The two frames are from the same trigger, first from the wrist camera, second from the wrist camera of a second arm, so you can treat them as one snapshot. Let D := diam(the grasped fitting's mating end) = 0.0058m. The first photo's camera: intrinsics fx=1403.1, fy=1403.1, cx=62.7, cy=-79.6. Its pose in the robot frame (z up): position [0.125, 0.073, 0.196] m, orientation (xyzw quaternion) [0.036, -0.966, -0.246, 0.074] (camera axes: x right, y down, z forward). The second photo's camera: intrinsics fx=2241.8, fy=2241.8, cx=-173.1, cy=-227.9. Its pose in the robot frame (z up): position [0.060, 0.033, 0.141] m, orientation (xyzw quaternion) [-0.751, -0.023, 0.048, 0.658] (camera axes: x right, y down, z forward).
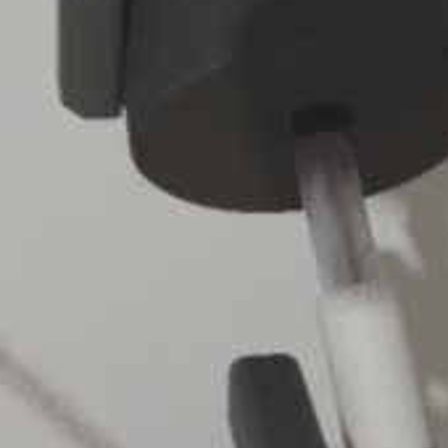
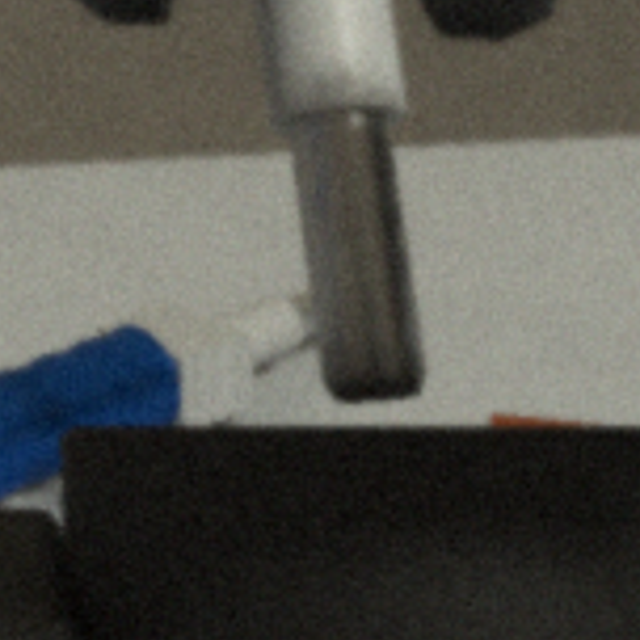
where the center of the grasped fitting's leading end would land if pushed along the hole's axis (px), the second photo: (379, 427)
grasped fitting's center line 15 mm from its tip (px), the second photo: (339, 132)
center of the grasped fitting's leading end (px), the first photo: (319, 141)
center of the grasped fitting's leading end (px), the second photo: (377, 397)

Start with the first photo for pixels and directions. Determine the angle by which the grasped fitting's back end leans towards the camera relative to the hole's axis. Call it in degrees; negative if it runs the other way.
-7

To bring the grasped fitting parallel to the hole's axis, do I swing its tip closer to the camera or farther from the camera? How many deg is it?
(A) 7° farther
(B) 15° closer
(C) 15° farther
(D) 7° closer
A
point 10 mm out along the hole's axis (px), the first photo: (341, 211)

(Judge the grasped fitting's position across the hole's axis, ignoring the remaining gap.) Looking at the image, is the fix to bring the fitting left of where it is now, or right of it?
The fix is to bring it right.

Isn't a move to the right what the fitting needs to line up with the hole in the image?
Yes
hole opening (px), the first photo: (321, 119)

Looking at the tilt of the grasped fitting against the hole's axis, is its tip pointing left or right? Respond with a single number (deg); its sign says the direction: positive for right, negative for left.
-1

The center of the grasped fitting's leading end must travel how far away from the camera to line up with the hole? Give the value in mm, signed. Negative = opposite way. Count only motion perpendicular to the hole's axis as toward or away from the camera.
-1

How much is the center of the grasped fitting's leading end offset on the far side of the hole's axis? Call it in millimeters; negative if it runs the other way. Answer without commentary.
1
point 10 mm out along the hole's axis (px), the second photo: (368, 241)
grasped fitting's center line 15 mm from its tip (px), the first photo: (353, 289)
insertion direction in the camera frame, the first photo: [-0.07, -0.79, 0.61]
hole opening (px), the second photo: (380, 427)
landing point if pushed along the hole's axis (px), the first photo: (316, 127)

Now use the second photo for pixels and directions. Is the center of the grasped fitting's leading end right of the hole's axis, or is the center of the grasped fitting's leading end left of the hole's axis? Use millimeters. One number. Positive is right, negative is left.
0
